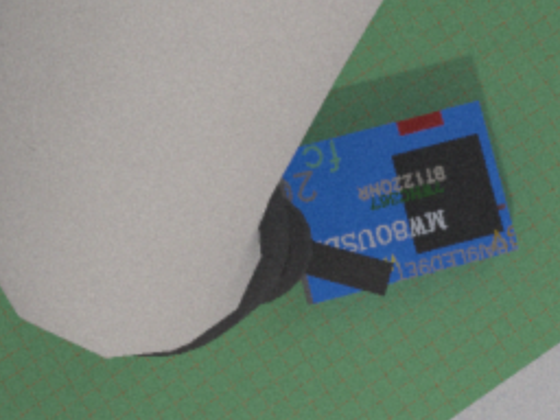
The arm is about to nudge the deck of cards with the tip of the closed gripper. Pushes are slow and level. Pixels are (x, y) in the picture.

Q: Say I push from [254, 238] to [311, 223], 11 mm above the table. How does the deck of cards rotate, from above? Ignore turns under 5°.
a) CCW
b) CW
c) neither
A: c
